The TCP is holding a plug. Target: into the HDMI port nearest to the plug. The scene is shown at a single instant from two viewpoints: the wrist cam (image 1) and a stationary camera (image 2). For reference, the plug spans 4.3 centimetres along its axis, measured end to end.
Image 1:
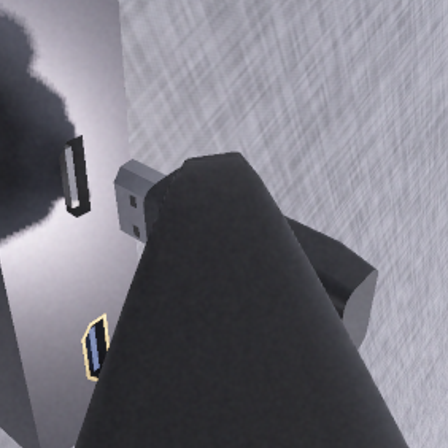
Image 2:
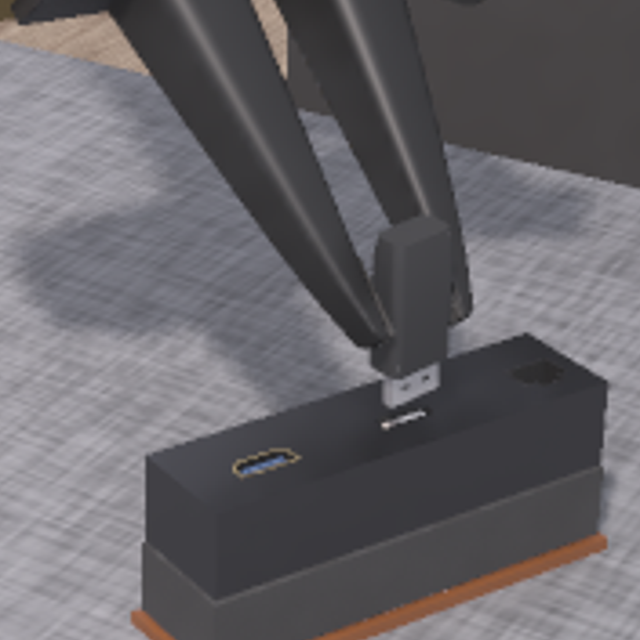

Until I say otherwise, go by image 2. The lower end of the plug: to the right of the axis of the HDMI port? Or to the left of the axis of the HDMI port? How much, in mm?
1 mm right
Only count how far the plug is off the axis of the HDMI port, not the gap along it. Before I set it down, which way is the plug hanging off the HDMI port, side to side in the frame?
Right
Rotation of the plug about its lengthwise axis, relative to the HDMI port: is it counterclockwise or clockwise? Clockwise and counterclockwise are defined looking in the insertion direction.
counterclockwise
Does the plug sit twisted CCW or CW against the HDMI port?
It sits twisted 5° CCW.
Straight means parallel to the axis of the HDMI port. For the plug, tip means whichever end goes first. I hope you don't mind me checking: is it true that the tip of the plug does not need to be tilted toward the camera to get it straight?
No
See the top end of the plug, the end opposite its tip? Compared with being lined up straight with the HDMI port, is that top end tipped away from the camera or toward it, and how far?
Toward the camera, 3 degrees.
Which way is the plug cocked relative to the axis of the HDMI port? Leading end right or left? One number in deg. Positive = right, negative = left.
1
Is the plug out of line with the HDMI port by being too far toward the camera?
Yes
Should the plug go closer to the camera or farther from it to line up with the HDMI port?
Farther
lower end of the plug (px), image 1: (125, 199)
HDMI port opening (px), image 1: (75, 179)
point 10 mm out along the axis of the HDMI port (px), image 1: (115, 201)
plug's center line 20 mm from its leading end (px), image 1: (220, 250)
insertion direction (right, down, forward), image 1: [-0.73, -0.39, 0.56]
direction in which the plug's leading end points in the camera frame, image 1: [-0.76, -0.41, 0.50]
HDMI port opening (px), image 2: (403, 415)
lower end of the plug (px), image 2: (407, 394)
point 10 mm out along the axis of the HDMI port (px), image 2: (405, 378)
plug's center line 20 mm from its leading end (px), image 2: (410, 319)
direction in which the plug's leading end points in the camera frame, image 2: [0.07, 0.88, 0.47]
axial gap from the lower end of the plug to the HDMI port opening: 8 mm
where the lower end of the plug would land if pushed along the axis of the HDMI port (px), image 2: (405, 425)
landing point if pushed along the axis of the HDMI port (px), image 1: (93, 182)
